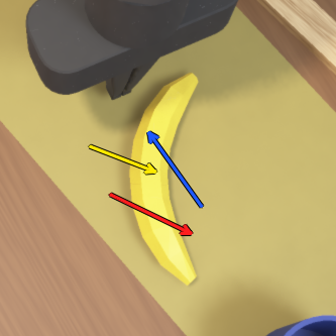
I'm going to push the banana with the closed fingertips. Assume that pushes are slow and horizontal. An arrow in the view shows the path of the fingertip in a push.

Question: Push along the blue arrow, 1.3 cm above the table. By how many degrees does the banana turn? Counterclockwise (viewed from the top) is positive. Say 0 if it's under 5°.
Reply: 14
